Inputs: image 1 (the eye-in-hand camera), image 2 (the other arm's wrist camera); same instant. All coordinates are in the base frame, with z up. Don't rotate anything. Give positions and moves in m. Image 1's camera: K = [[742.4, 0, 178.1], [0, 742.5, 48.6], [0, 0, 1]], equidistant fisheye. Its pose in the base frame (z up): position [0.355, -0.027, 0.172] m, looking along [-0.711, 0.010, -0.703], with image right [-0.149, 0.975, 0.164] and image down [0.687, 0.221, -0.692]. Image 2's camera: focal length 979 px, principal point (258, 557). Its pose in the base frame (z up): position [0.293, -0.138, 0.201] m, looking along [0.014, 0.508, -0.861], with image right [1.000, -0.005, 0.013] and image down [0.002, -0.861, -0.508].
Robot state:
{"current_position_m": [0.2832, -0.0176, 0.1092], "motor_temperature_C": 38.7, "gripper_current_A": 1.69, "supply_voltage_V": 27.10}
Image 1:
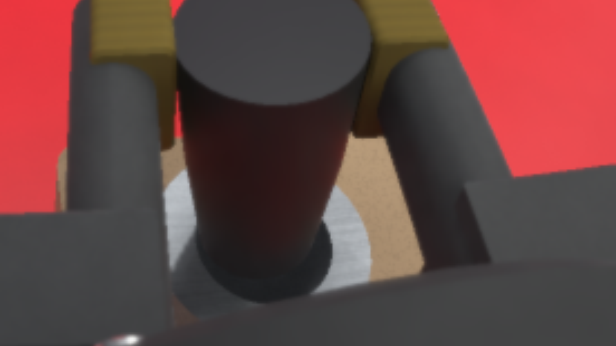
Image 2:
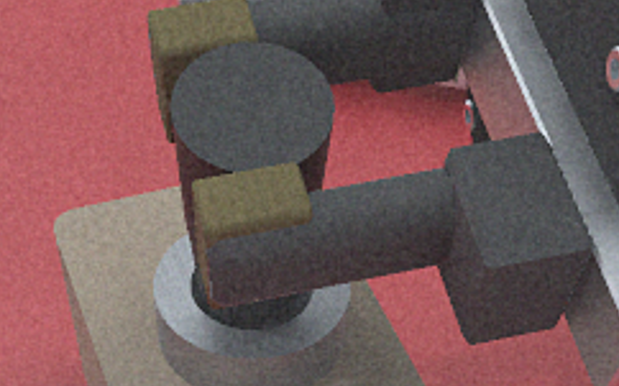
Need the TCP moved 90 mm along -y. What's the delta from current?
[0.0000, -0.0900, 0.0000]
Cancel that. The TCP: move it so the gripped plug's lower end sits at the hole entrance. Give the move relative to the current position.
[0.0004, 0.0019, -0.0023]
